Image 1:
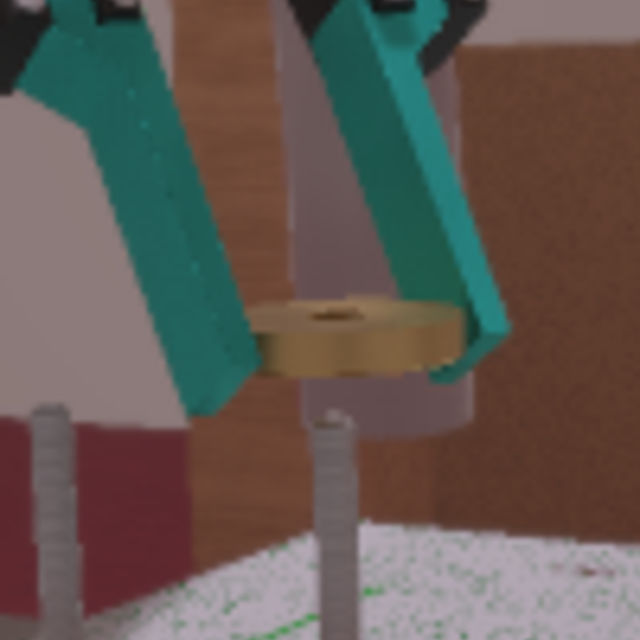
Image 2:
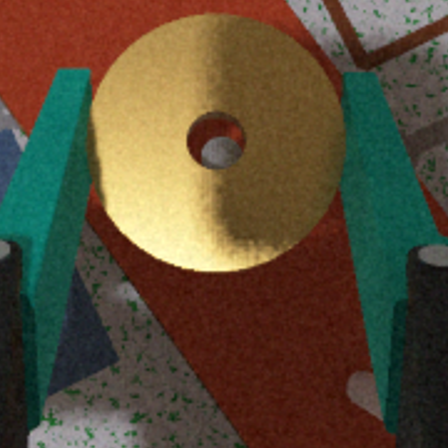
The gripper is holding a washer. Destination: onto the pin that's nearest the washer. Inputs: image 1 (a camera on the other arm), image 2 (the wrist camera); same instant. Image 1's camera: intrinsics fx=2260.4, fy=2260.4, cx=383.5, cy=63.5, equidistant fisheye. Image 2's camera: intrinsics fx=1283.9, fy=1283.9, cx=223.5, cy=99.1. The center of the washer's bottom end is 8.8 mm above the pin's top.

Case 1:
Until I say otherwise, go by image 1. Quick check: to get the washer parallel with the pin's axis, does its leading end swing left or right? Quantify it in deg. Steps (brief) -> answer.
Leading end at [337, 357]
10 mm back along its center line: [335, 291]
If it were straight, that would be at [335, 291]
The difference has a component of 0.0 px left
At about 6.76 px/mm, that's 0.0 / 6.76 = 0.0 mm
Its upper end leans asin(0.0 / 10) = 0° that way
Answer: 0°
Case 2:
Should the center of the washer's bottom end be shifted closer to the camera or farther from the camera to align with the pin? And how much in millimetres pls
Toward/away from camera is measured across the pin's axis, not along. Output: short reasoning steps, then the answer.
Leading end at [337, 357], pin at [332, 416]
Gap along the axis ≈ 8.8 mm
Pushed straight on, it lands at [339, 415]
Its miss has a component of 0.1 px farther from the camera
Scale that way ≈ 1.17 px/mm
Offset = 0.1 / 1.17 = 0.1 mm
Answer: Closer, 0.1 mm
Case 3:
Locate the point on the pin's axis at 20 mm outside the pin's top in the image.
[327, 283]
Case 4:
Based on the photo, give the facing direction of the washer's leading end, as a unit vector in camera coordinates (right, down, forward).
[0.03, 1.00, 0.02]
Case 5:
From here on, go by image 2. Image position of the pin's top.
[222, 156]
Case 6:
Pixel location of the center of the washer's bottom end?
[216, 146]
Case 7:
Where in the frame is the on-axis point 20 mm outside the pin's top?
[222, 139]
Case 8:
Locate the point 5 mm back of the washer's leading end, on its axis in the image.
[216, 141]
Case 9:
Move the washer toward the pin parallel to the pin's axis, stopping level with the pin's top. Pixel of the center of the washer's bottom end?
[216, 153]
